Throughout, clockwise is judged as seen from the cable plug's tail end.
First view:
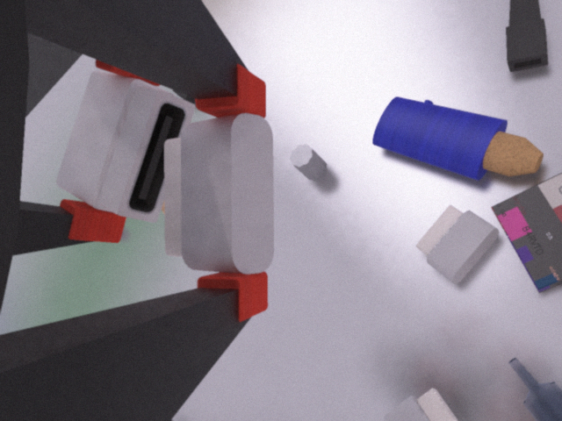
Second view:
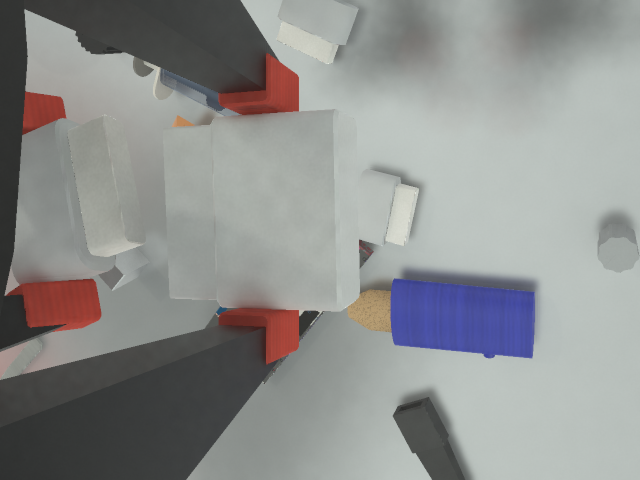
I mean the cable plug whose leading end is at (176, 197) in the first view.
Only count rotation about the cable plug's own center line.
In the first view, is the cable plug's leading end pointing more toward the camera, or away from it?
Away
